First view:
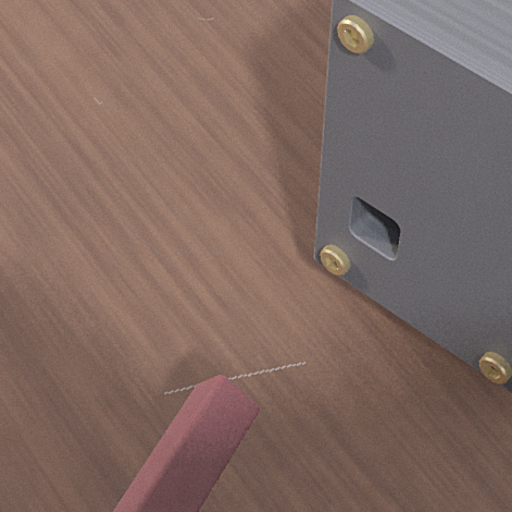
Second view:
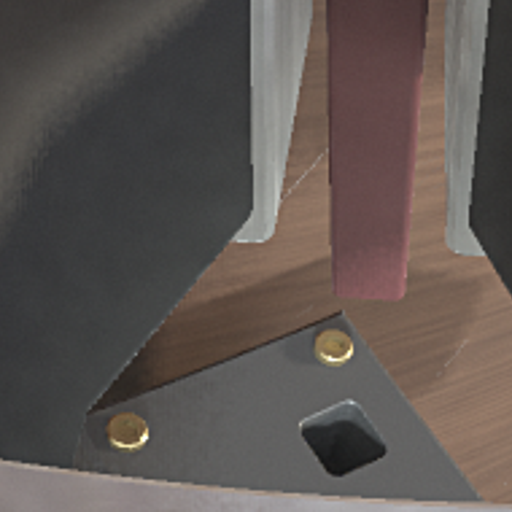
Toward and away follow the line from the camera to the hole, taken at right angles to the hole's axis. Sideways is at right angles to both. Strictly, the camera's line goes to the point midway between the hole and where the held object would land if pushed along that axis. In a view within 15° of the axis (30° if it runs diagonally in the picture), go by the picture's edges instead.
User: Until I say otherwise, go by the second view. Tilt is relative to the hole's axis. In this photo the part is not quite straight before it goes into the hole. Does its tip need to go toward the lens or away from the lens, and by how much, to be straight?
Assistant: Toward the lens, 11°
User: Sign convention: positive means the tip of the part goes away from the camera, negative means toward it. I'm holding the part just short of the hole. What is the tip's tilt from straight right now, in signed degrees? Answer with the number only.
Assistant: 11
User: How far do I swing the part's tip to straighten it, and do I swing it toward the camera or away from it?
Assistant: 11°, toward the camera
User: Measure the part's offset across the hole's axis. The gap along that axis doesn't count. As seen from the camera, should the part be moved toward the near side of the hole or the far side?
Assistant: near
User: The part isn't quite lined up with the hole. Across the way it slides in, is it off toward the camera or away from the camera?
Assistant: away
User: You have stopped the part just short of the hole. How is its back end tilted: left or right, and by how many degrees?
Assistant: Left, 8°
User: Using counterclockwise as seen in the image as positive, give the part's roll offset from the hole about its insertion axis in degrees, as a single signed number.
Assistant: -36
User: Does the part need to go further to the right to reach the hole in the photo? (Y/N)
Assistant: Y
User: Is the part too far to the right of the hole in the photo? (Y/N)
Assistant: N
